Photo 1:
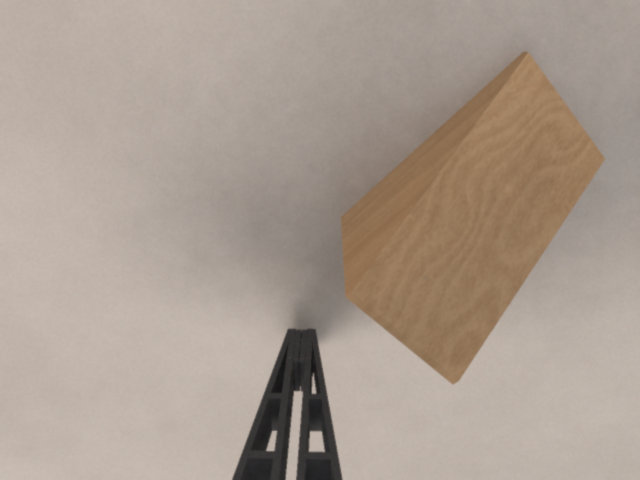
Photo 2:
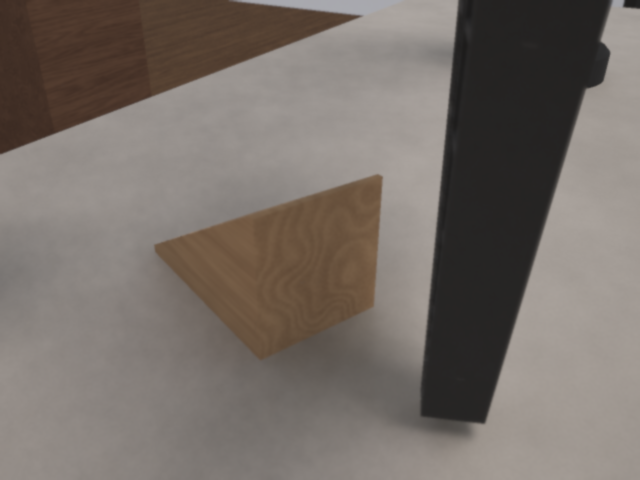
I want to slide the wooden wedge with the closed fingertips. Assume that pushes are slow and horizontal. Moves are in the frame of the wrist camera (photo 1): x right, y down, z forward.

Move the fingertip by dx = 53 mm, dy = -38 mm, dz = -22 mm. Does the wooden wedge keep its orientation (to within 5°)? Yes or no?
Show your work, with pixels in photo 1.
The push goes from [302, 343] to [465, 241].
In photo 1, it goes mostly right.
The center of mass is at [451, 229]. Projected to the push's height, it's at [443, 216].
The push's line passes below the center of mass.
Pushing right, below the center of mass, turns it counterclockwise.
Answer: No
